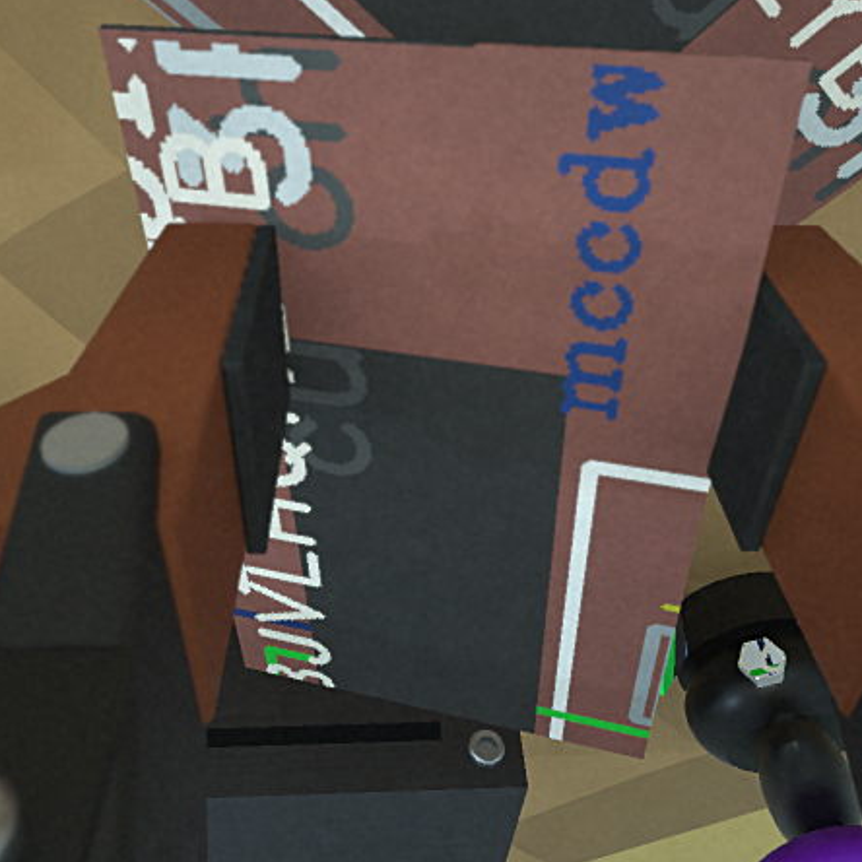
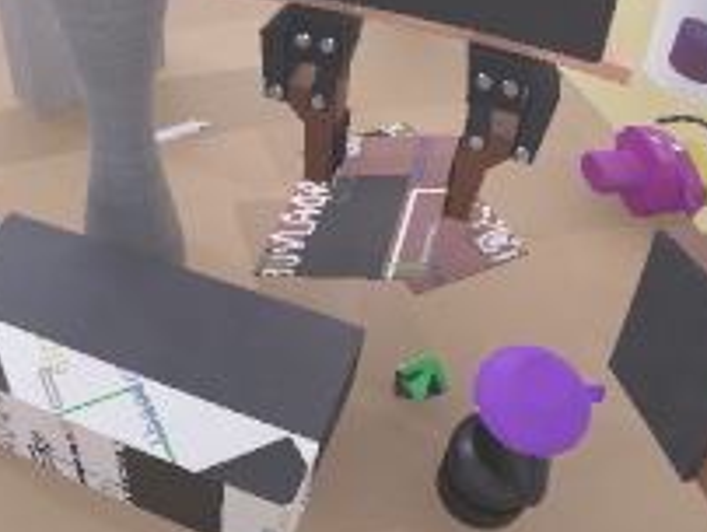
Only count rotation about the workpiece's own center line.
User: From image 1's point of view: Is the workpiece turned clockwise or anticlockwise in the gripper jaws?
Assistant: clockwise
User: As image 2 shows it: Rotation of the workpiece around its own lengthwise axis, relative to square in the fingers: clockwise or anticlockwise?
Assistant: anticlockwise
